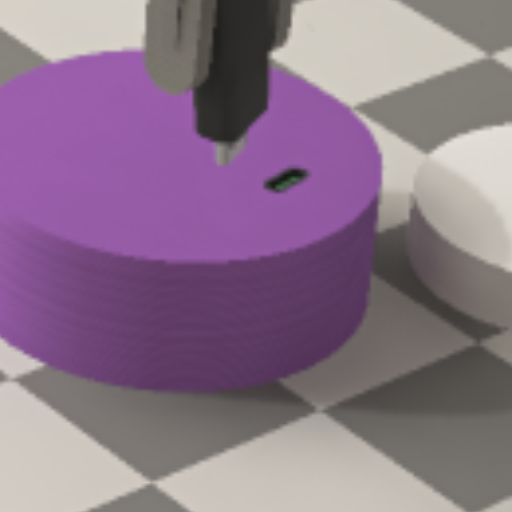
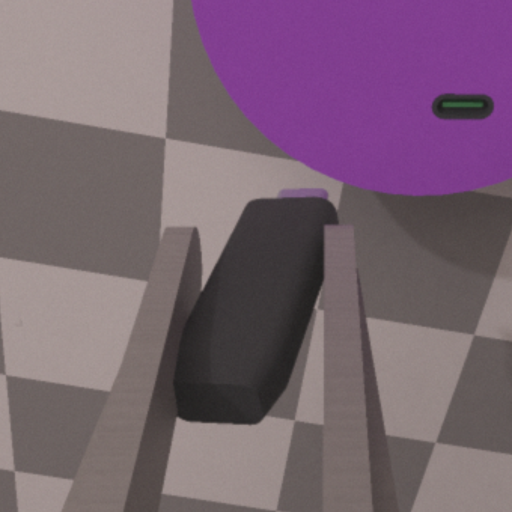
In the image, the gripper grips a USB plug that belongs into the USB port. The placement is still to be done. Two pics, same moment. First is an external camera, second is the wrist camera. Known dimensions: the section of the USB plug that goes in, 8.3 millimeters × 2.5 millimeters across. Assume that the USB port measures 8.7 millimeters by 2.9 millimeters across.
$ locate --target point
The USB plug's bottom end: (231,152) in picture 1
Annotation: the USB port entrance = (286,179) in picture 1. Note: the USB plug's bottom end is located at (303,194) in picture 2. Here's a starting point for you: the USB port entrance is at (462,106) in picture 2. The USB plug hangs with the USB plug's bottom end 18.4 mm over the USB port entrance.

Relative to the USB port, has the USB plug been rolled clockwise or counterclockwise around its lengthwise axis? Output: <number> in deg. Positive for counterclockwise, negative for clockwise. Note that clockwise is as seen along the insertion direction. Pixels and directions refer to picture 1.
8
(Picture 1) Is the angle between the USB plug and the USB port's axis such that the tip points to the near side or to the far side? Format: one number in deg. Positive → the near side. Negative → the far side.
-8
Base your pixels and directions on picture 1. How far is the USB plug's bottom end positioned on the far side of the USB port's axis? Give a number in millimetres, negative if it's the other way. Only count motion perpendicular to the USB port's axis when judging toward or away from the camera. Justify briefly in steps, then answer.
Picture 1: tip at (231,152), USB port at (286,179)
Picture 2: tip at (303,194), USB port at (462,106)
Let g be the gap along the axis, d the offset away from picture 1's camera, and s the offset to the right in picture 1
s ≈ -9.8 mm
In picture 1 it looks 3.6 mm out along the axis: 0.87 g + 0.5 d = 3.6
In picture 2 it looks -26.5 mm across the axis (right is positive): 0.92 d + 0.38 s = -26.5
Solving: g = 18.4 mm, d = -24.8 mm
Final answer: -24.8
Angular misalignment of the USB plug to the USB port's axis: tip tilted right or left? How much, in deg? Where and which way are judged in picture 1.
Right, 4°
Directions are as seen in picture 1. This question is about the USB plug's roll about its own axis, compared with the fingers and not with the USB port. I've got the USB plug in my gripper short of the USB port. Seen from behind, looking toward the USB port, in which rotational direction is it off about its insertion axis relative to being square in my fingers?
Counter-clockwise
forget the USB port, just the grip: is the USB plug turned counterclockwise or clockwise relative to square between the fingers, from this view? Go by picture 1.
counterclockwise
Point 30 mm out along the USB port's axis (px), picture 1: (300,27)
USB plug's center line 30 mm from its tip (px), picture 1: (231,5)
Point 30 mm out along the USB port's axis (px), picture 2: (478,198)
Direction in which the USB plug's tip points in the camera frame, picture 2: [0.21, -0.62, 0.75]
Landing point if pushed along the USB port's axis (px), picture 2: (311,140)
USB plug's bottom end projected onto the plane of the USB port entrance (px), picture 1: (224,246)
